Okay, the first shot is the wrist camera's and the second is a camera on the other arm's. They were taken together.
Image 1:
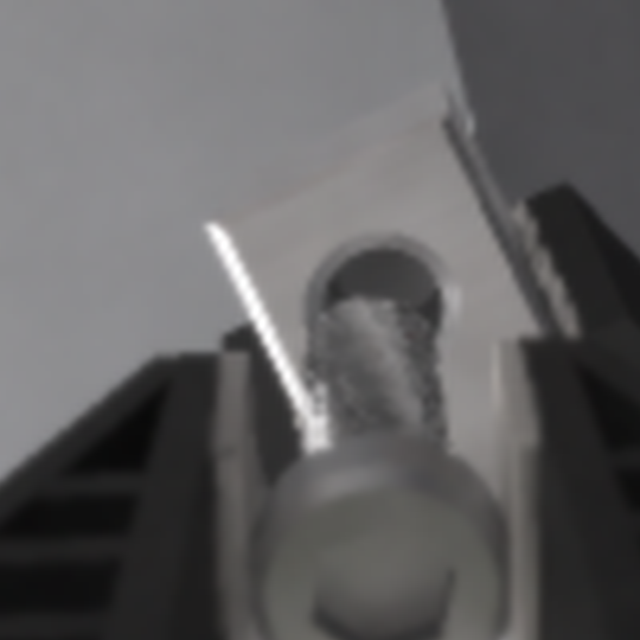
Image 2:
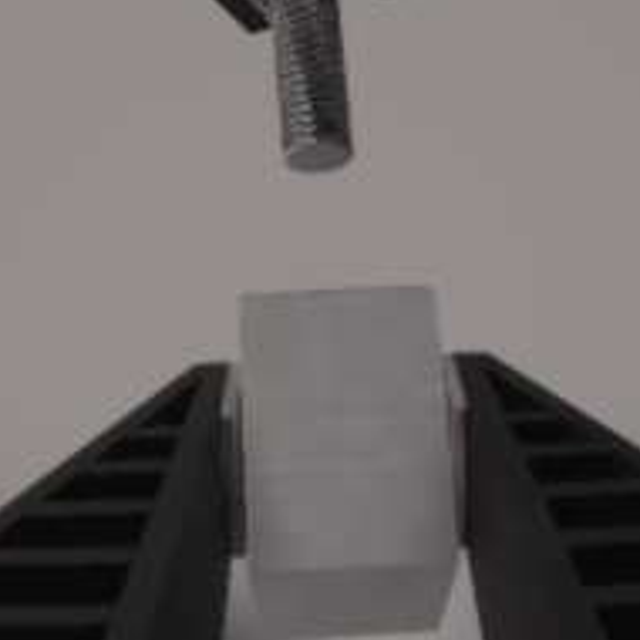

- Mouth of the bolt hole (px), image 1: [382, 310]
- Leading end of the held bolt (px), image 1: [371, 357]
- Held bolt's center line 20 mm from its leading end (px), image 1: [375, 450]
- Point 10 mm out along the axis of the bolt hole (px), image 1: [380, 331]
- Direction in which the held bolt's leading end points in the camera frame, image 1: [0.03, -0.30, 0.95]
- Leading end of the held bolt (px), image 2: [318, 159]
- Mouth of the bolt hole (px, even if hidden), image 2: [328, 353]
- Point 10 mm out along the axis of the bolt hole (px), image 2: [324, 282]
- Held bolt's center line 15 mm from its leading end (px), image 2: [310, 63]
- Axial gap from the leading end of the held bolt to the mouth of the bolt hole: 29.8 mm
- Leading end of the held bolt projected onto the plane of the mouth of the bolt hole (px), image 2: [330, 358]
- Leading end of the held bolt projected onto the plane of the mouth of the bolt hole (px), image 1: [378, 292]
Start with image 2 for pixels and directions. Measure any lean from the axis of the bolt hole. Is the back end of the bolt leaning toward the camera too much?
Yes
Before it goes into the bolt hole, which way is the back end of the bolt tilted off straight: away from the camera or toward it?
The back end is tilted 7° toward the camera.
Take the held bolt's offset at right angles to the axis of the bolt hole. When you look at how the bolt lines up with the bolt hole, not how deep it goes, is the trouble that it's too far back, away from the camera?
Yes
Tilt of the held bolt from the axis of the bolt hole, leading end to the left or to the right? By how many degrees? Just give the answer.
Right, 1°
